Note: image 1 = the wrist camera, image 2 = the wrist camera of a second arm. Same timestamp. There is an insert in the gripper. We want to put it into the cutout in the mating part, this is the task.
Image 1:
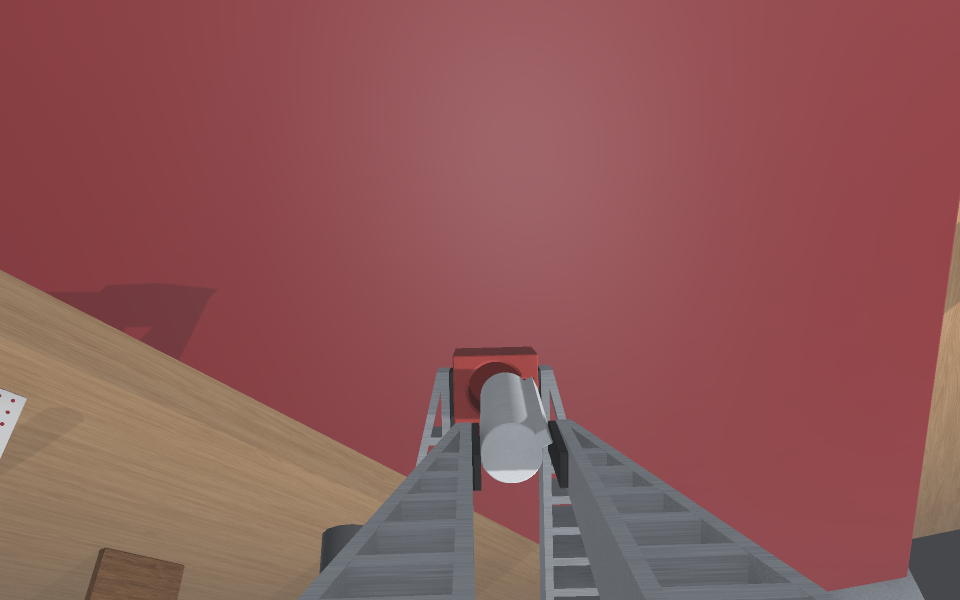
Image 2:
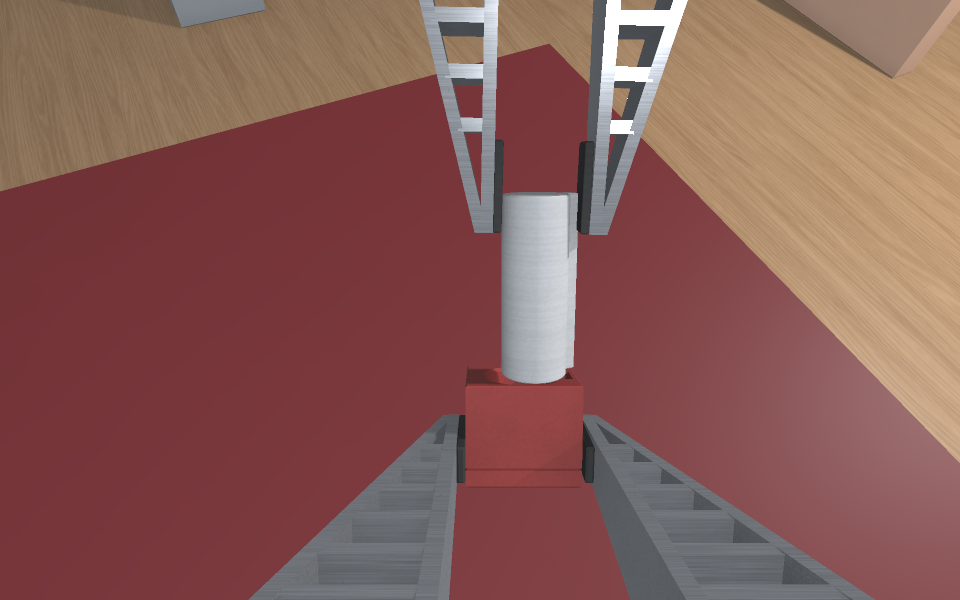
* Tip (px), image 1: (505, 395)
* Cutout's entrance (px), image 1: (495, 390)
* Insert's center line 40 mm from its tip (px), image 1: (510, 440)
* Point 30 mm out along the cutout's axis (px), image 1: (498, 407)
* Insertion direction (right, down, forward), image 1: [0.00, -0.02, 1.00]
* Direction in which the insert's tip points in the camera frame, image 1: [0.01, -0.17, 0.99]
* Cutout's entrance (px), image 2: (521, 375)
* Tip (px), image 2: (533, 372)
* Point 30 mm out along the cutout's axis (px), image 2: (521, 269)
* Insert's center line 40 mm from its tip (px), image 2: (535, 229)
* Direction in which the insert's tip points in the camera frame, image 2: [0.01, 0.97, 0.25]
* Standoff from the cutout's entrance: 1.3 mm
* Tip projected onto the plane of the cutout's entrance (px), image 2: (533, 376)
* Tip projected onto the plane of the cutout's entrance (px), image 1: (505, 395)
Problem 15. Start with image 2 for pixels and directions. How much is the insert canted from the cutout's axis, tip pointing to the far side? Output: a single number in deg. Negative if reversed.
8
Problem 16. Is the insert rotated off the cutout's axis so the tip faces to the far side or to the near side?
Far side
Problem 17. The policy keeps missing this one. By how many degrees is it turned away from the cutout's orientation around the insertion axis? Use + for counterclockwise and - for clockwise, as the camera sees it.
25°
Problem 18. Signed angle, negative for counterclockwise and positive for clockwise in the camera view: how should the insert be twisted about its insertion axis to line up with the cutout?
25°
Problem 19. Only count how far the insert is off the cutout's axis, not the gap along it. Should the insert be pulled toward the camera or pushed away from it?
pushed
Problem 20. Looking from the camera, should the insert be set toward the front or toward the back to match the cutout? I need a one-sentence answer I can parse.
It should be set toward the back.
